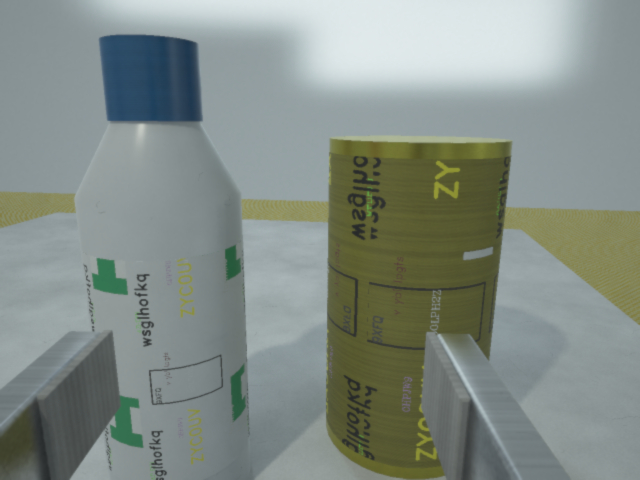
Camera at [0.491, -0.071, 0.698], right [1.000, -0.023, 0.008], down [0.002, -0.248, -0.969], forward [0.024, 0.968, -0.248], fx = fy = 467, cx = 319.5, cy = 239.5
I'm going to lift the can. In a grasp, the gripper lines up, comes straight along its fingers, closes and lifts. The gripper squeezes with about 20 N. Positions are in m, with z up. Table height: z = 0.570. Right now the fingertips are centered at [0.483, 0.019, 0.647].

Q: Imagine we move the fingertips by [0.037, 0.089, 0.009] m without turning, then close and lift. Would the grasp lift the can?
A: No.
